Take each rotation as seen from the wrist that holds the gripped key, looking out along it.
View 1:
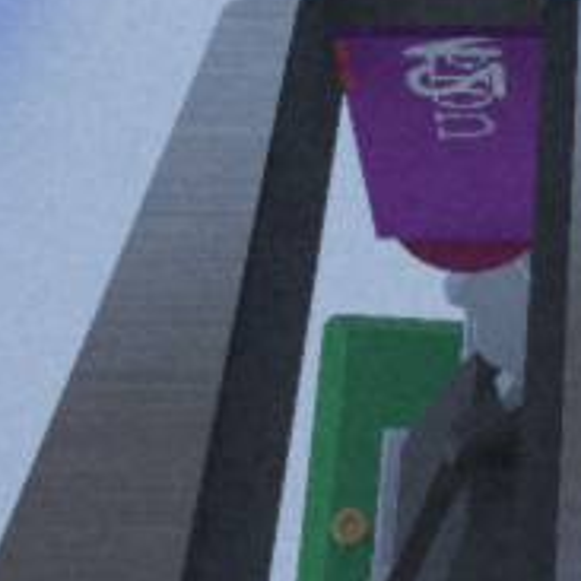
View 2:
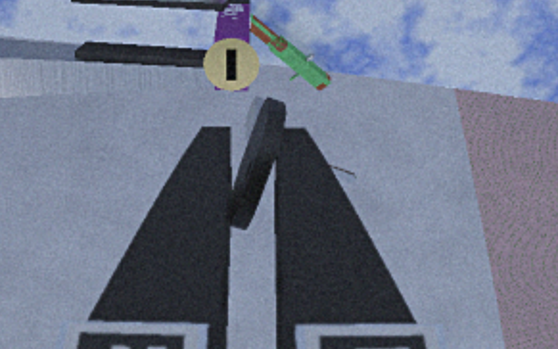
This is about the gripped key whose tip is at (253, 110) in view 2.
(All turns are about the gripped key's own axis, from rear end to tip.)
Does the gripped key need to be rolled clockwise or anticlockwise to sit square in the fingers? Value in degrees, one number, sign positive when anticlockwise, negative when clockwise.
19
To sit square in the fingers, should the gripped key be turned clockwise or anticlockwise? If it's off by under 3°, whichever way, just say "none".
Anticlockwise
